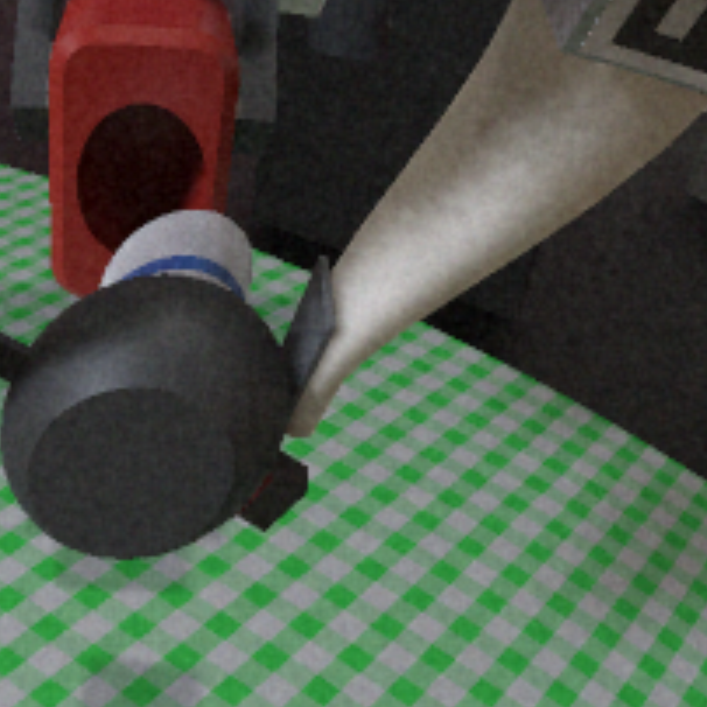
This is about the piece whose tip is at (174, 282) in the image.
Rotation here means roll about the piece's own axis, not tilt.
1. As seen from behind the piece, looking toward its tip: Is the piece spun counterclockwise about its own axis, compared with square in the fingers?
no
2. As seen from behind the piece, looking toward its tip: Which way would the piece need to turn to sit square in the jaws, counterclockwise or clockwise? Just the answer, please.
counterclockwise
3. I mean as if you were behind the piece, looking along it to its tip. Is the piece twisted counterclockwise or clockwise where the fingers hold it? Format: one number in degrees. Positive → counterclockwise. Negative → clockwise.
-27
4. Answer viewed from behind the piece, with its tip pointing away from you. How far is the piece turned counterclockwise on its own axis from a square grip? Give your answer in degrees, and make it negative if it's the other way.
-27
